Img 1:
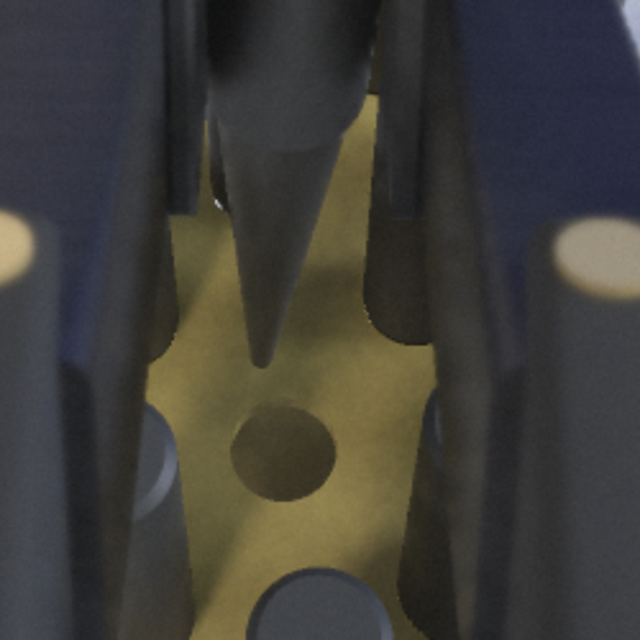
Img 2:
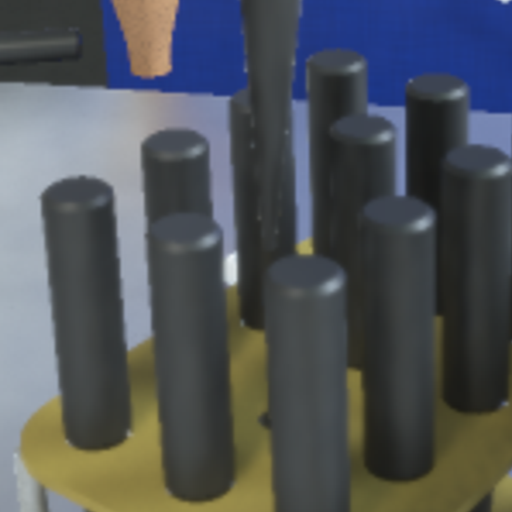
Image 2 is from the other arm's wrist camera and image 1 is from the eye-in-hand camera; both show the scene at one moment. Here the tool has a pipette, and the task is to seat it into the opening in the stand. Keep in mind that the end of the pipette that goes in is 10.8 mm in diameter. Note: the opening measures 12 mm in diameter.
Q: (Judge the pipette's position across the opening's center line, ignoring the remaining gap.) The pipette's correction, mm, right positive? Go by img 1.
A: 2.2 mm
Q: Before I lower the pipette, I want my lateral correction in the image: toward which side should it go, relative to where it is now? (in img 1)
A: The right.
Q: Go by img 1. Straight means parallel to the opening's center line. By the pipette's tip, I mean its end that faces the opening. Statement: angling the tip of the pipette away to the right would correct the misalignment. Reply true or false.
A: true
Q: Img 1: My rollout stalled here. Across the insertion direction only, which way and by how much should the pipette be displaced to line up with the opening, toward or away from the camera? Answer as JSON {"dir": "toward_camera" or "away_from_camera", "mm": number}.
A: {"dir": "away_from_camera", "mm": 4.4}
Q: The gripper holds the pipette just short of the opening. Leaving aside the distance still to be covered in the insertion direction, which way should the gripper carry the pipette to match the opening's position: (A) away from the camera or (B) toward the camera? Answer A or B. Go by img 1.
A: A
